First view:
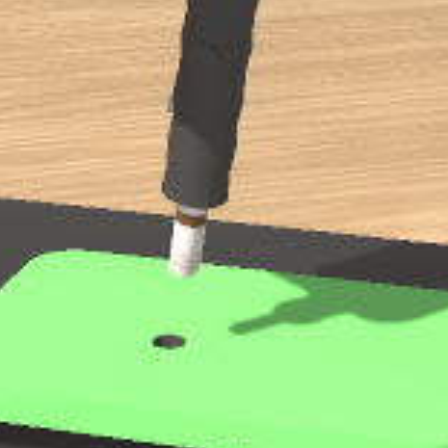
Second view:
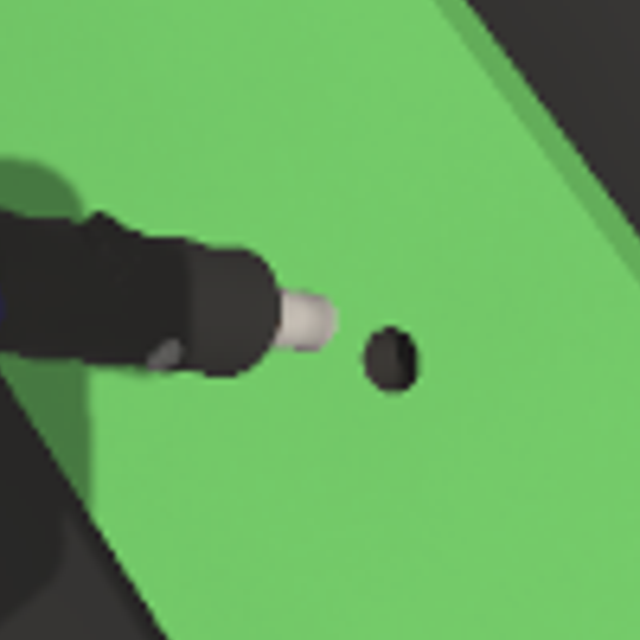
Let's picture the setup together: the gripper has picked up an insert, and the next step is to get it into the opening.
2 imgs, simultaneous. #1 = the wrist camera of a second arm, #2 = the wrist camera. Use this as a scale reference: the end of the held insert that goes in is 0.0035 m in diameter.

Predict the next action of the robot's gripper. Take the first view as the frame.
Swing the insert's back end 7° left and 8° farther from the camera, pivoting on its tip. Shift the insert 2 mm left and 3 mm farther from the camera. Then guide it straight in.
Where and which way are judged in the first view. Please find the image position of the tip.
(183, 269)
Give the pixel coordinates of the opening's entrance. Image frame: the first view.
(169, 341)
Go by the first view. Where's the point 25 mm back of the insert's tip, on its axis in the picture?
(213, 65)
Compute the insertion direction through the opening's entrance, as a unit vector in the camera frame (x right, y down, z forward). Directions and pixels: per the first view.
[-0.01, 0.87, 0.49]
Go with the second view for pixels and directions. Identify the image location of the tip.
(313, 322)
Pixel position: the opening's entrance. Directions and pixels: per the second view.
(391, 360)
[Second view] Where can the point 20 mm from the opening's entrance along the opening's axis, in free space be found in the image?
(229, 410)
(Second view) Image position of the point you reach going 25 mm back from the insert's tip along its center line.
(77, 292)
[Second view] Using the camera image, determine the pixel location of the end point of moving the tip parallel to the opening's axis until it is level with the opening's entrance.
(395, 300)
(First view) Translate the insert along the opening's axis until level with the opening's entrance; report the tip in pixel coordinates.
(184, 353)
